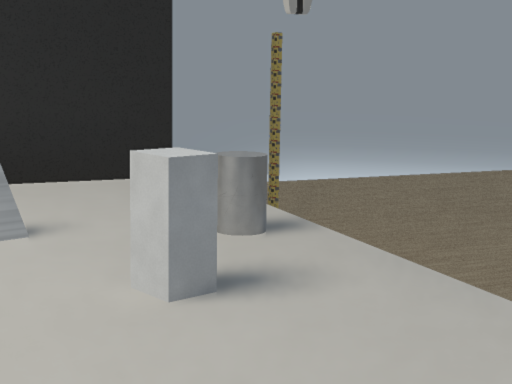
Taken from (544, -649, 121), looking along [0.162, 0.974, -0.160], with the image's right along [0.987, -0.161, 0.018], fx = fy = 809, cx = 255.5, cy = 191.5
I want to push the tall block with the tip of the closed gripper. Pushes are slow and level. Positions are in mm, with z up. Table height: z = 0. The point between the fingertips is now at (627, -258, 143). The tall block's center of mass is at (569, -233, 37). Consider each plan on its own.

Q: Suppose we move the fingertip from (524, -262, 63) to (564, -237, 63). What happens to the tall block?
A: It starts to tip over.

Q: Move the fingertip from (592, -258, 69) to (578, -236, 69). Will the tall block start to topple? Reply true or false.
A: true
